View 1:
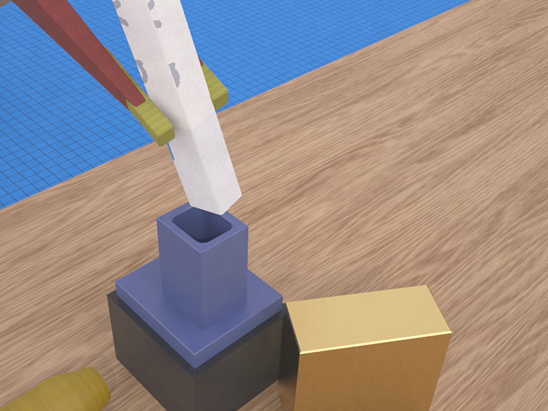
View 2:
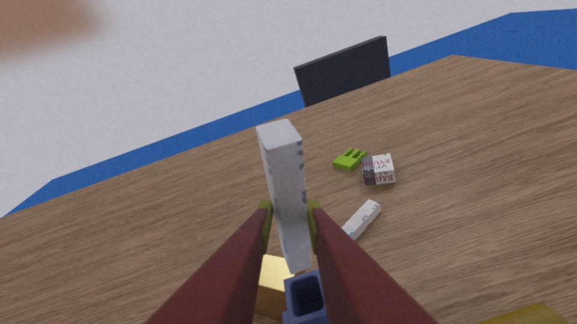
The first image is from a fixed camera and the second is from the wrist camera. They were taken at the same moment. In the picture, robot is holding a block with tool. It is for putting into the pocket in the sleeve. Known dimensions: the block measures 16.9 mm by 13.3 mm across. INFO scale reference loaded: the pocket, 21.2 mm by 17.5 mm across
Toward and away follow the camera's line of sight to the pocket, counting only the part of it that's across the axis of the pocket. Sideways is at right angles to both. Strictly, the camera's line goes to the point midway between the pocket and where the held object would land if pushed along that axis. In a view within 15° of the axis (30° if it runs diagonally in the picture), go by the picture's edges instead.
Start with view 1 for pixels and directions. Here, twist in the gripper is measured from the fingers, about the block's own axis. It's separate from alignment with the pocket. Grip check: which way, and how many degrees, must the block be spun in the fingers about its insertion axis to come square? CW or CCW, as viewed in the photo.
CW 19.2°
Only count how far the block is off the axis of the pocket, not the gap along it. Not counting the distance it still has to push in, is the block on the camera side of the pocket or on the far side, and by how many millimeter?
On the camera side, 10 mm.
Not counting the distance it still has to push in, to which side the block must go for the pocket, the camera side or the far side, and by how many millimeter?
To the far side, 10 mm.
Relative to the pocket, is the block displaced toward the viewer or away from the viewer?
Toward the viewer
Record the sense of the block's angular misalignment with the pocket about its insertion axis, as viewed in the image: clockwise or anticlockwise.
anticlockwise
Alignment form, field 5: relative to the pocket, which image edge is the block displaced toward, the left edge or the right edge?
Right edge
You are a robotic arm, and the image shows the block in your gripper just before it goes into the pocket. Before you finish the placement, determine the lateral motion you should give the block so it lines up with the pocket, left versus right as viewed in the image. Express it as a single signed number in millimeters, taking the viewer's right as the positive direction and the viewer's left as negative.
-6 mm
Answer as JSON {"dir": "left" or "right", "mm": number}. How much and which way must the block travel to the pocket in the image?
{"dir": "left", "mm": 6}
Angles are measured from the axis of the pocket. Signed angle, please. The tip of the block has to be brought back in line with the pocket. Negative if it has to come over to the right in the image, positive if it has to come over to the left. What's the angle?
15.0°
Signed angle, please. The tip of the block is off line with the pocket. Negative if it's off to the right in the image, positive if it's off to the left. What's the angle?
-15.0°
